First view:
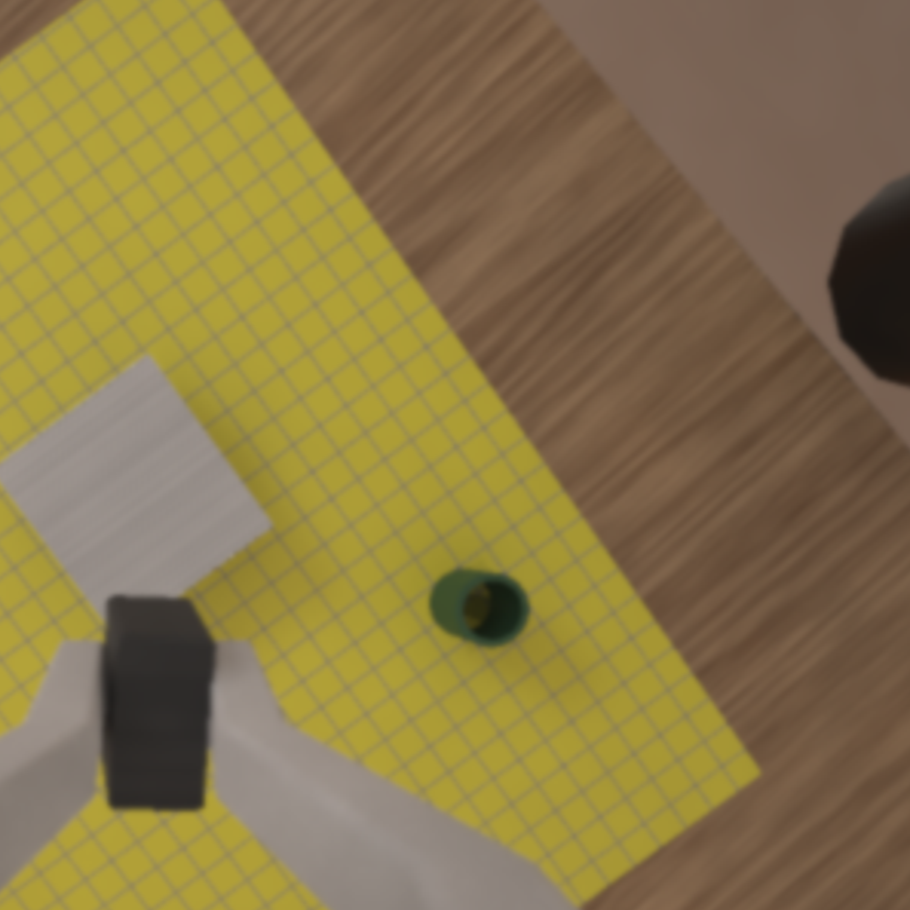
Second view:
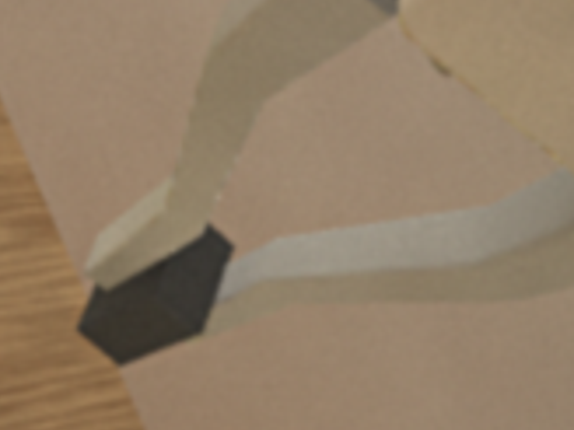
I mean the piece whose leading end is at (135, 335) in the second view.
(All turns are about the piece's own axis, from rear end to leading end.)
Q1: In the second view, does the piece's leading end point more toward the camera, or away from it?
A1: toward

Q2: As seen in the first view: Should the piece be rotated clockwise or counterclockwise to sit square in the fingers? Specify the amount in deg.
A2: clockwise, 6 deg

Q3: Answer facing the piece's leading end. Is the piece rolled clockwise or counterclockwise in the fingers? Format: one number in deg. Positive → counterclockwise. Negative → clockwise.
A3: -6

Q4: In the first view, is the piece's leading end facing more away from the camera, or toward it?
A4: away
